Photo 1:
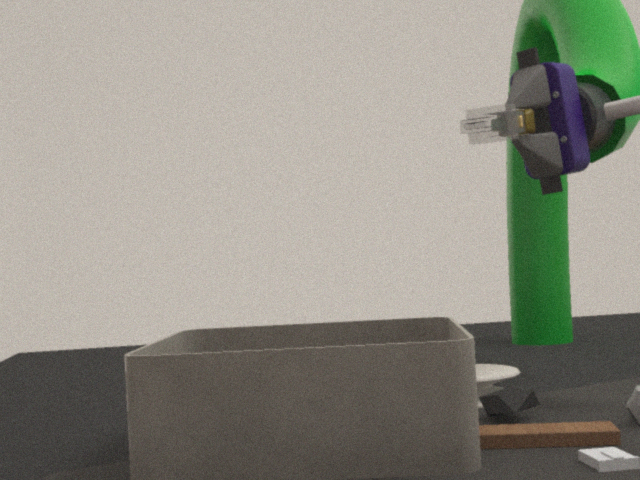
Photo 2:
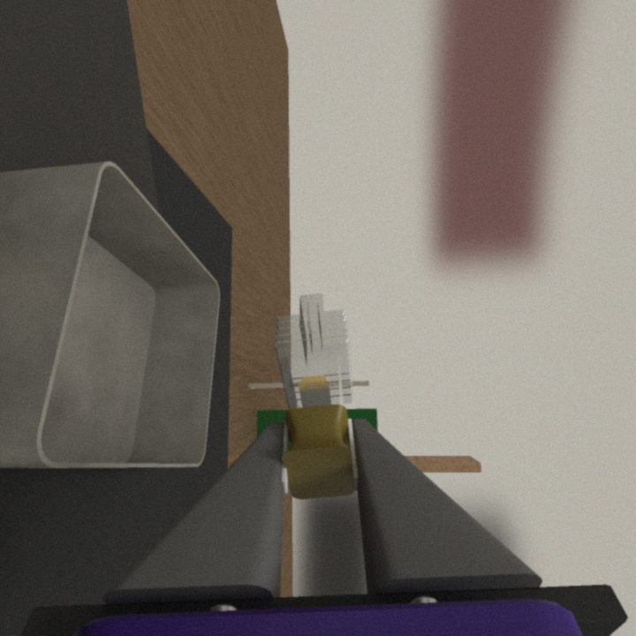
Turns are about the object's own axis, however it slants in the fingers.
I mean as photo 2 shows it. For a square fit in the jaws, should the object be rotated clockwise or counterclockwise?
clockwise
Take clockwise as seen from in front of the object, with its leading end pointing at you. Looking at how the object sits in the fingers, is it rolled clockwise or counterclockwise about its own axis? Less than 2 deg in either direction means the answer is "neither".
clockwise
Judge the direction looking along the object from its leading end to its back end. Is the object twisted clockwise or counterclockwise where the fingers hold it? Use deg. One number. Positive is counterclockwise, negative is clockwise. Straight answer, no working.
-5.0
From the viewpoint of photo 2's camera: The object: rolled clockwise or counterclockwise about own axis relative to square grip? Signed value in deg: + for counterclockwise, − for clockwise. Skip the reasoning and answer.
5.0
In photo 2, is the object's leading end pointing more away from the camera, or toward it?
away
